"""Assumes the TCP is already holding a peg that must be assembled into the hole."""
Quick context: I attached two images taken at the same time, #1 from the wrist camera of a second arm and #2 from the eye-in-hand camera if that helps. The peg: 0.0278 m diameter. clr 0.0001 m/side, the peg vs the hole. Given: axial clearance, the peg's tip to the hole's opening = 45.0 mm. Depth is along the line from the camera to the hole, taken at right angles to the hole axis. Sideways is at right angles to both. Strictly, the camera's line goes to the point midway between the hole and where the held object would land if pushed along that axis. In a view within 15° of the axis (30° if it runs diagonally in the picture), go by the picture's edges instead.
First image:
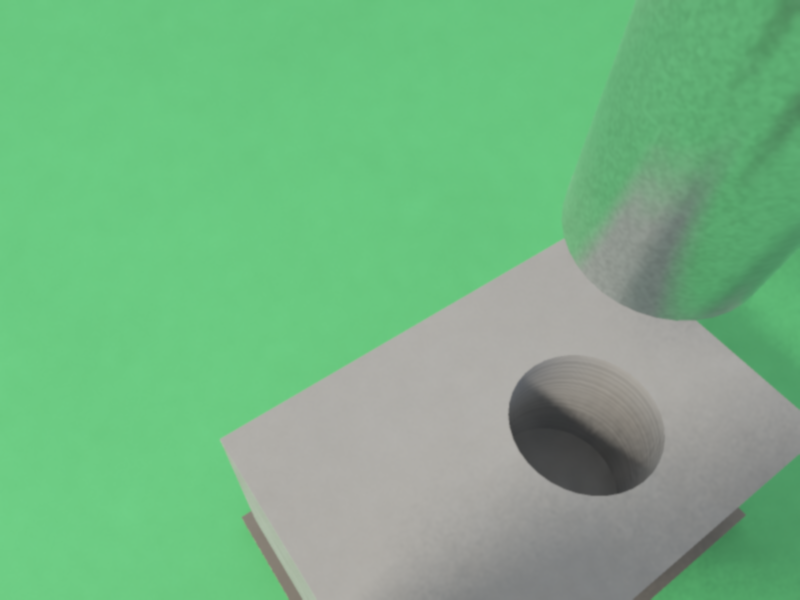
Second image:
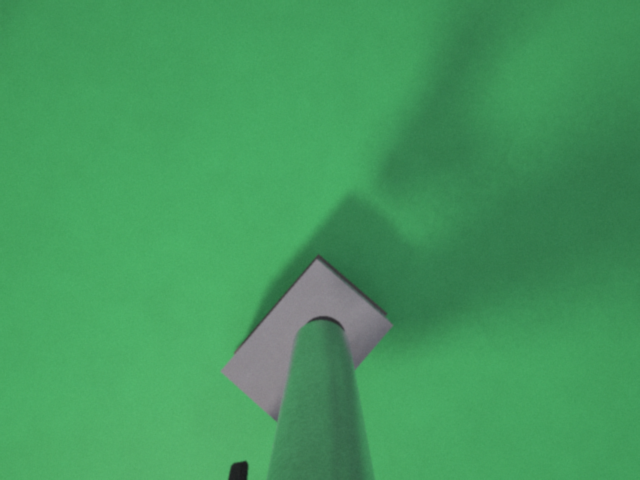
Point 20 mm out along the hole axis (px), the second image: (322, 347)
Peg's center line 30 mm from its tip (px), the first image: (773, 55)
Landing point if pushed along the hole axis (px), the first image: (587, 391)
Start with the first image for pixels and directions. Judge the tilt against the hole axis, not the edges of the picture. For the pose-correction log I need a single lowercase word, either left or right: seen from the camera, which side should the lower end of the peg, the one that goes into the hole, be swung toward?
right
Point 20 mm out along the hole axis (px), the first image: (615, 363)
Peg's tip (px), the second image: (321, 348)
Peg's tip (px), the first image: (666, 226)
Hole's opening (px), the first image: (585, 421)
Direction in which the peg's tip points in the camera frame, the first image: [0.00, 0.44, 0.90]
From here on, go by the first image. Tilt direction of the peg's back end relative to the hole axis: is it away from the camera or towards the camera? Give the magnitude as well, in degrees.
Towards, 9°
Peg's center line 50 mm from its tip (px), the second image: (321, 410)
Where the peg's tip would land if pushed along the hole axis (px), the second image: (322, 328)
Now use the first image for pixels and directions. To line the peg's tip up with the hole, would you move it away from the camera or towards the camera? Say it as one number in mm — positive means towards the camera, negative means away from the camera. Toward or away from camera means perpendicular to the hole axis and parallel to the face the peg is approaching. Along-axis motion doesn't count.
6
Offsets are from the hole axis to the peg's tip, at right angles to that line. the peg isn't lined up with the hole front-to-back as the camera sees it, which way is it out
back, away from the camera
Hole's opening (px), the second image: (323, 339)
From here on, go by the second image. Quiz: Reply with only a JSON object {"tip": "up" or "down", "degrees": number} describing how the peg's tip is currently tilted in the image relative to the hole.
{"tip": "up", "degrees": 10}
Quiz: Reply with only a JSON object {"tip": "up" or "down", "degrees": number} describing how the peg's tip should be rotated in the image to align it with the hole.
{"tip": "down", "degrees": 10}
